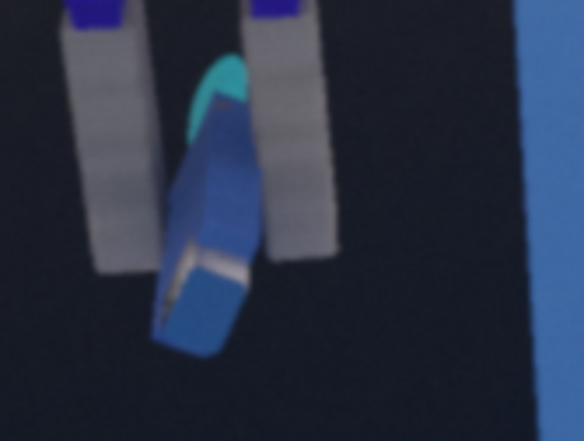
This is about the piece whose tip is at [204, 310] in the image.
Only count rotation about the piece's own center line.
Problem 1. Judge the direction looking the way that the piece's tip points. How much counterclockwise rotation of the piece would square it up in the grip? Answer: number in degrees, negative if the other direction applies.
-27

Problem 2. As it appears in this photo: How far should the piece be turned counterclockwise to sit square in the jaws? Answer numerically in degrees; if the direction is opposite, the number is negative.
27

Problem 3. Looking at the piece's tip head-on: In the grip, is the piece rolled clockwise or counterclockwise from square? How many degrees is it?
clockwise, 27°
